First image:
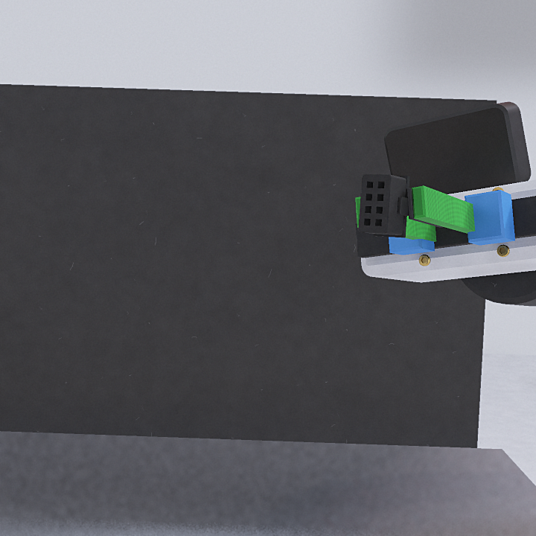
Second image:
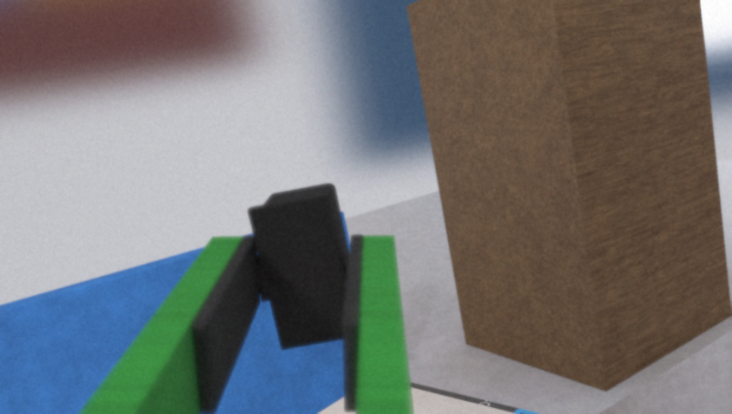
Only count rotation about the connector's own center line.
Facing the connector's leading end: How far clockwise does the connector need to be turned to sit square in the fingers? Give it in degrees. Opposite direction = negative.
-11
